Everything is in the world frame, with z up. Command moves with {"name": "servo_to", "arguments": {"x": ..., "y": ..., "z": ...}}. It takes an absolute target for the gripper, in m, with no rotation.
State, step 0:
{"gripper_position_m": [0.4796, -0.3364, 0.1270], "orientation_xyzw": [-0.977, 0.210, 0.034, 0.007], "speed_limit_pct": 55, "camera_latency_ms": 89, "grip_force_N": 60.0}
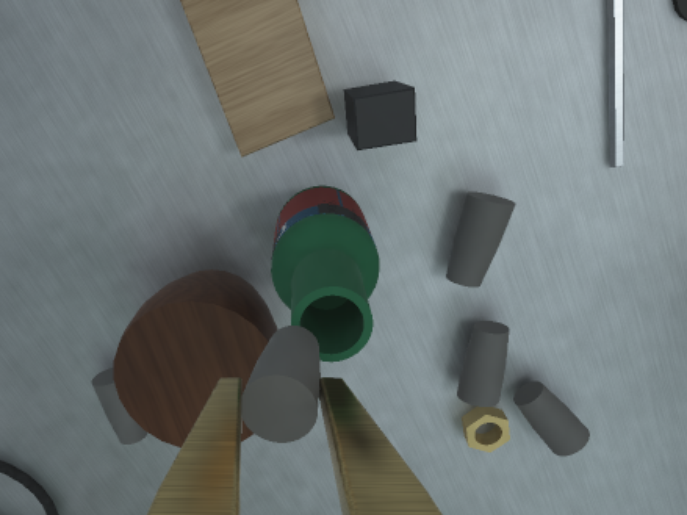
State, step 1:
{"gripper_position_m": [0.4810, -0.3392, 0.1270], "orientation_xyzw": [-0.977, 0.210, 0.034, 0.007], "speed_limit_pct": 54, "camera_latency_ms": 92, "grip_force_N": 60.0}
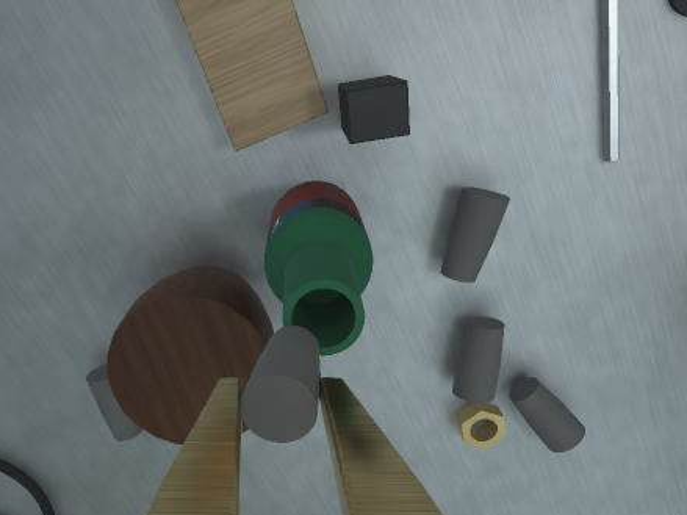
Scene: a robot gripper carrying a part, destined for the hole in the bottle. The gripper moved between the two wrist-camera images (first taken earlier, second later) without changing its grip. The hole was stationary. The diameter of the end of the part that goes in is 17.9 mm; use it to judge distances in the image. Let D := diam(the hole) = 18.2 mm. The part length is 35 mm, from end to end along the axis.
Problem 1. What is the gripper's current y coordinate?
-0.3392
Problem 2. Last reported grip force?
60.0 N
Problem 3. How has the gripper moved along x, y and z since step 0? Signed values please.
[0.0014, -0.0028, 0.0000]
